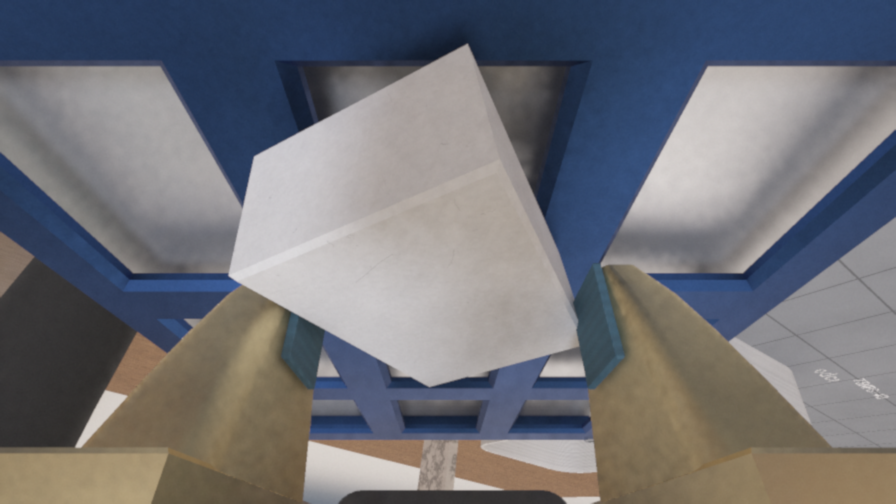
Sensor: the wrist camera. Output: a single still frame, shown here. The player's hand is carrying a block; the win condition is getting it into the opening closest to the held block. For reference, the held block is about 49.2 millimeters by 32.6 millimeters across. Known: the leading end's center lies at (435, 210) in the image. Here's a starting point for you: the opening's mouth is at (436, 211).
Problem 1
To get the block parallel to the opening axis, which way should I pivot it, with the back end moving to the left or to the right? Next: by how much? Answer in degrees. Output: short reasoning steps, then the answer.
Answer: Leading end at (435, 210)
20 mm back along its center line: (449, 312)
If it were straight, that would be at (434, 312)
The difference has a component of 15.0 px to the right
At about 6.81 px/mm, that's 15.0 / 6.81 = 2.2 mm
Its back end leans asin(2.2 / 20) = 6° that way, so its leading end points to the left
Answer: Left, 6°
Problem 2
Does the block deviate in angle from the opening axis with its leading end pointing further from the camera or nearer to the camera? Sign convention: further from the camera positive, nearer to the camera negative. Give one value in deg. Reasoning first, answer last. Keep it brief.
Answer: Leading end at (435, 210)
20 mm back along its center line: (449, 312)
If it were straight, that would be at (434, 312)
The difference has a component of 0.1 px nearer to the camera
At about 3.23 px/mm, that's 0.1 / 3.23 = 0.0 mm
Its back end leans asin(0.0 / 20) = 0° that way
Answer: 0
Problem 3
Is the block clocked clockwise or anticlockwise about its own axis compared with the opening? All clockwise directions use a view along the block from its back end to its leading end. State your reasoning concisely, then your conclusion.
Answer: Across its leading end, its midline runs from (360, 241) to (520, 175)
Matched to the opening, that would run from (345, 218) to (523, 203)
So it's rolled about 26° anticlockwise
Answer: Anticlockwise
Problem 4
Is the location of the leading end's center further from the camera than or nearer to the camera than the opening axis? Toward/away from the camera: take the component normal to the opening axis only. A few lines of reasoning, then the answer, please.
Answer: Leading end at (435, 210), opening at (436, 211)
Gap along the axis ≈ 2.9 mm
Pushed straight in, it lands at (435, 198)
Its miss has a component of 12.3 px nearer to the camera
Scale that way ≈ 3.78 px/mm
Offset = 12.3 / 3.78 = 3.3 mm
Answer: Nearer
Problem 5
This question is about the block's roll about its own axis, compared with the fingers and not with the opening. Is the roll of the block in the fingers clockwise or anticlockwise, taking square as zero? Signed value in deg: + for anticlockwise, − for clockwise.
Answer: 26
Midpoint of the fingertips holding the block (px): (450, 285)
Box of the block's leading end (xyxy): [262, 48, 553, 295]
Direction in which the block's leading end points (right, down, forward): [-0.11, -0.81, 0.57]
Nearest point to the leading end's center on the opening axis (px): (436, 222)
